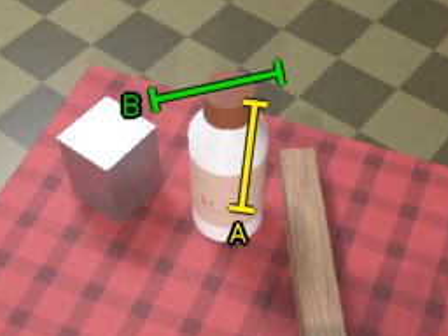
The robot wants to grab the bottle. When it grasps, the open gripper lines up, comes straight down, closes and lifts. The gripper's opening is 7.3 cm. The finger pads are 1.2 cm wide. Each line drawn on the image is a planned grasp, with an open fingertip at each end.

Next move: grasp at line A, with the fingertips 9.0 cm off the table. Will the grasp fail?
Yes
